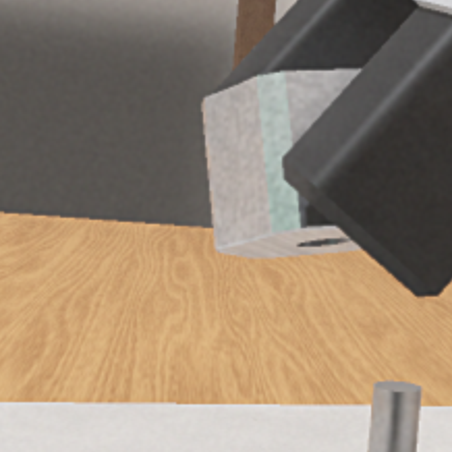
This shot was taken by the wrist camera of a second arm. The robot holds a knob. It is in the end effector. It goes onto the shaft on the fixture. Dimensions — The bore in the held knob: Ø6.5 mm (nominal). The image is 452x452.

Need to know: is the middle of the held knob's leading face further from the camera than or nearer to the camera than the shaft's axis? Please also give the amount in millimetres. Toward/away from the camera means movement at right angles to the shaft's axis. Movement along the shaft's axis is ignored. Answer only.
nearer, 11 mm

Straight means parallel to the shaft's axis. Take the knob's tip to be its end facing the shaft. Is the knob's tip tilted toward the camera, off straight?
Yes.

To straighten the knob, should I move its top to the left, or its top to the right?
Top to the right

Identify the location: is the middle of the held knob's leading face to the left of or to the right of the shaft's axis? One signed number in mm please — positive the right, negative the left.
-10
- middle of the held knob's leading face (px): [324, 242]
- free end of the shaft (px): [398, 386]
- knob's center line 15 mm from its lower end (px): [311, 115]
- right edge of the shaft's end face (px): [422, 388]
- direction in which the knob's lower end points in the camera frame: [0.12, 0.98, -0.13]
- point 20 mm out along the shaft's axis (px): [412, 229]
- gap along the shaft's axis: 18 mm
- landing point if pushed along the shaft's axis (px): [310, 400]
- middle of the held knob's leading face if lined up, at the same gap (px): [411, 241]
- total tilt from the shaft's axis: 17°
